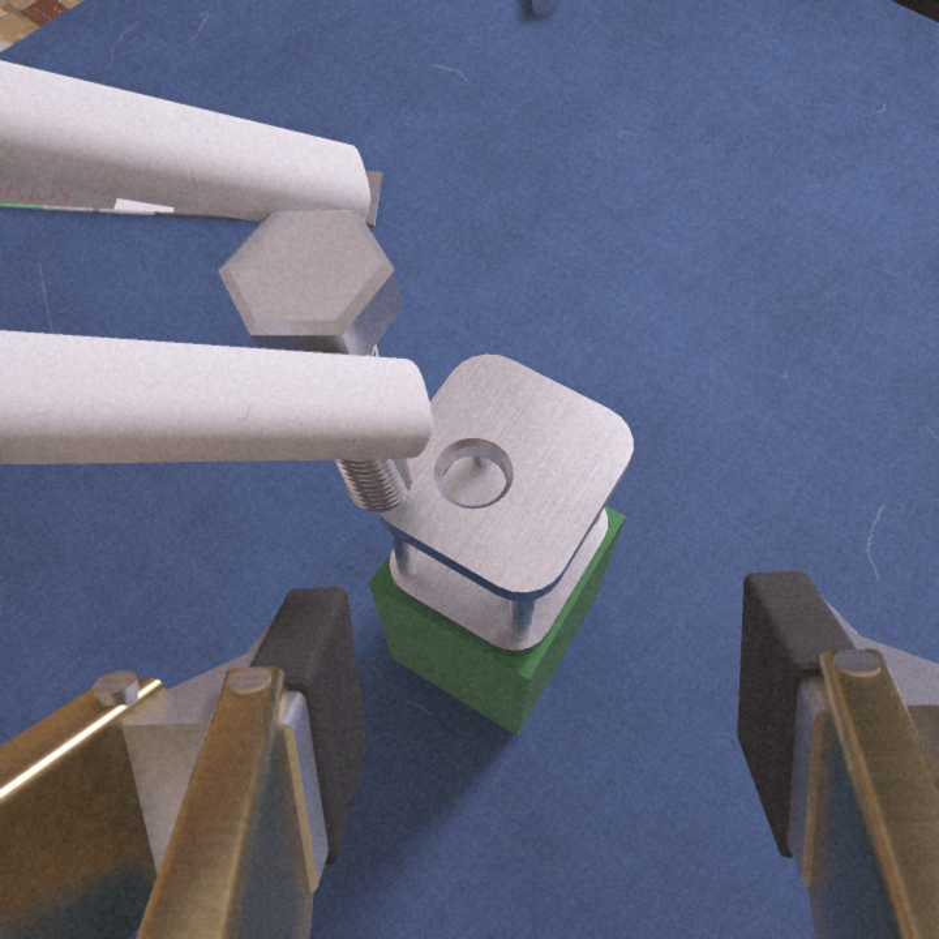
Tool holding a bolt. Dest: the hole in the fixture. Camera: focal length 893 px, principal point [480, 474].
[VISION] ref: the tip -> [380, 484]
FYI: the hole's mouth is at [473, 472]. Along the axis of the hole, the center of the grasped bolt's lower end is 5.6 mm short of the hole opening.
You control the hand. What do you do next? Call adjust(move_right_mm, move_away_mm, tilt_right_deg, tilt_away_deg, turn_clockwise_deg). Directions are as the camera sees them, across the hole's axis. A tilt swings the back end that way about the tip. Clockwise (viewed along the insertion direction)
adjust(17.5, 3.3, 3, 1, 0)
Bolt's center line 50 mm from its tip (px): [324, 324]
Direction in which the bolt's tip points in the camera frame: [0.05, 0.43, 0.90]
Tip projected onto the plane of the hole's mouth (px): [383, 497]
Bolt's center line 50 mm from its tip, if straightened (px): [344, 317]
